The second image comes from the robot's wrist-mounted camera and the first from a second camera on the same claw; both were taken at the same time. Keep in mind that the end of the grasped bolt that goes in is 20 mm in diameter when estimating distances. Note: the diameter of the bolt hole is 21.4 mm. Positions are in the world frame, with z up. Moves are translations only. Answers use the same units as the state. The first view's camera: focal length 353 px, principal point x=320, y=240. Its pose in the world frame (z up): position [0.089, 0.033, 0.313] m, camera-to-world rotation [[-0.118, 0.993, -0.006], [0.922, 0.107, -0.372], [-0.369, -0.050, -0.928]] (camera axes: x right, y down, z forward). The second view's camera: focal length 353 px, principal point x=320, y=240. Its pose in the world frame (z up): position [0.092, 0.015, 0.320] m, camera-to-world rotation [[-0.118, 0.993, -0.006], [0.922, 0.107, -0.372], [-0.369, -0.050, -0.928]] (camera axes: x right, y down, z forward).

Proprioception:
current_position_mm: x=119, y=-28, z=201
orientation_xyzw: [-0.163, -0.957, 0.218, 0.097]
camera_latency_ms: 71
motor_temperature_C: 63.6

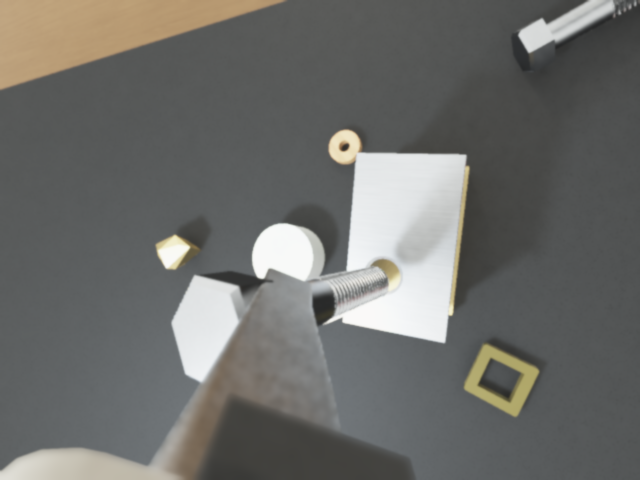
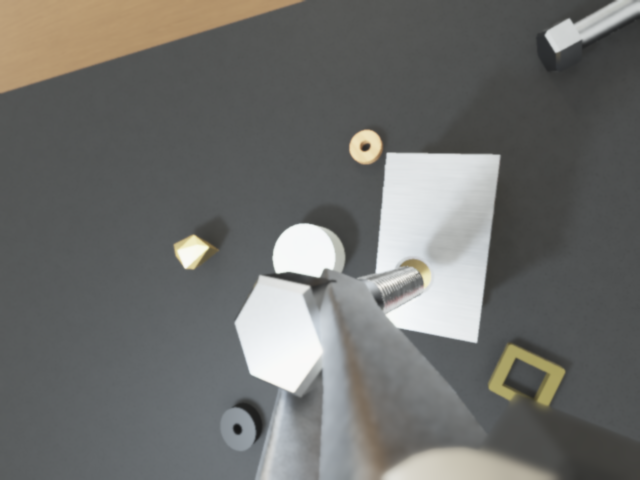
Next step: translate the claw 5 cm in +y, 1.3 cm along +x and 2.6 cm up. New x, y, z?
x=132, y=22, z=227
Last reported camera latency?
71 ms
